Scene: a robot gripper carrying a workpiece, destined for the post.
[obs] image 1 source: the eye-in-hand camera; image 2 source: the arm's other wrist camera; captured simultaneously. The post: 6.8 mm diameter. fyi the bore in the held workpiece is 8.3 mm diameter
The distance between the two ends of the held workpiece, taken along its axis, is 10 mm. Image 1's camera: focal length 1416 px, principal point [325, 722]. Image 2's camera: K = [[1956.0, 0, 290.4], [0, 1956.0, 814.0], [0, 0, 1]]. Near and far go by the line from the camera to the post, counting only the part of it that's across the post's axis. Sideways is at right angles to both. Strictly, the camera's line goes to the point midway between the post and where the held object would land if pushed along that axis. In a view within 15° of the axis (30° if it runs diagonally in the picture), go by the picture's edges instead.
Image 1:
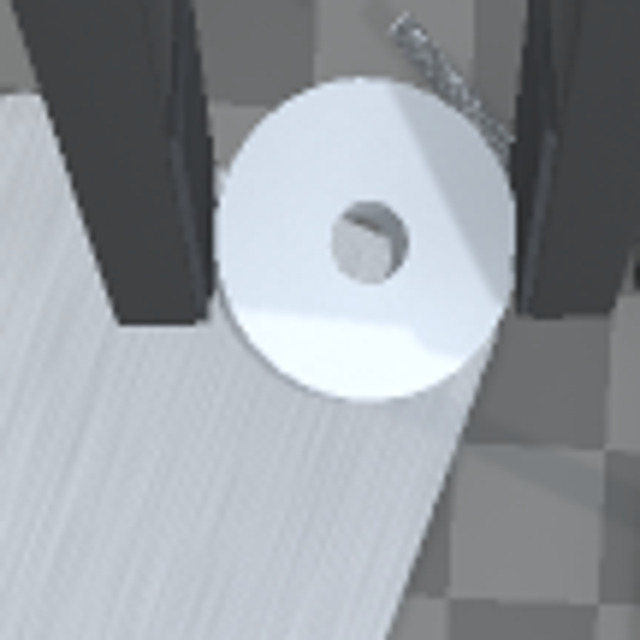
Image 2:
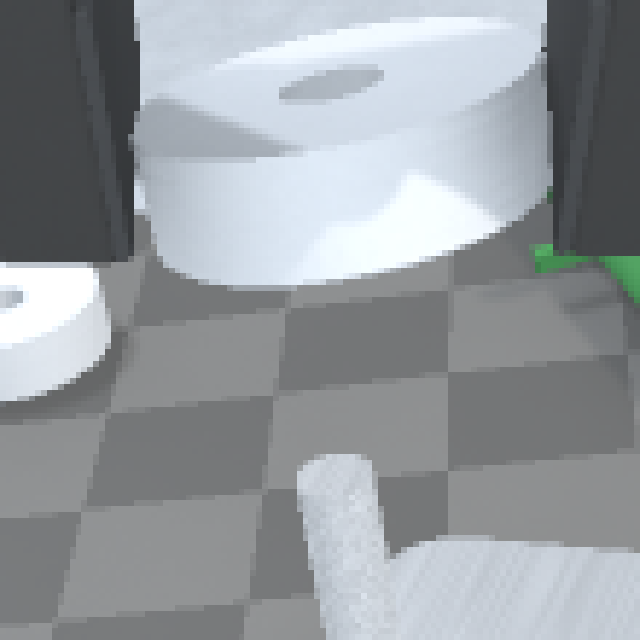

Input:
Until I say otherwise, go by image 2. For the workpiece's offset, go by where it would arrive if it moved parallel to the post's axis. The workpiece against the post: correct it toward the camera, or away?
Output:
toward the camera
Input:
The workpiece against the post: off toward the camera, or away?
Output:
away
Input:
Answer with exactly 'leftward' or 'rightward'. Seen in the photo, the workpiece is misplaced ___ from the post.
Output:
rightward
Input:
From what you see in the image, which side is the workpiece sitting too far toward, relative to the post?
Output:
The right
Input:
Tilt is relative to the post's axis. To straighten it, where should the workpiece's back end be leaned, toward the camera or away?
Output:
It should be leaned toward the camera.
